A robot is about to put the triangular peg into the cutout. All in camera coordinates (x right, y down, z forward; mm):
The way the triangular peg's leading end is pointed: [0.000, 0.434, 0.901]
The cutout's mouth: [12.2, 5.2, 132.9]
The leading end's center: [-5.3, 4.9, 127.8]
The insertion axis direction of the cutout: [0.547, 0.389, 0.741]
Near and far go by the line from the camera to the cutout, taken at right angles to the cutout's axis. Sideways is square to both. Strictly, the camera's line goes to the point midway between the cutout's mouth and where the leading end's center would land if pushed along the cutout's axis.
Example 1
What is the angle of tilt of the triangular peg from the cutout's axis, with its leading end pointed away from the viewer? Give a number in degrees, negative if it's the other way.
+27
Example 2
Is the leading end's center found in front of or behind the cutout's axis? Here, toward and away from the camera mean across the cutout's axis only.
Behind
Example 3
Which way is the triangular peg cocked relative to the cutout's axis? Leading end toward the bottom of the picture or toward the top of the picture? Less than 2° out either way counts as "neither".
Down
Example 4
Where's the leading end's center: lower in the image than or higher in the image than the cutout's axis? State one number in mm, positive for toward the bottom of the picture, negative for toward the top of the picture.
+9.7
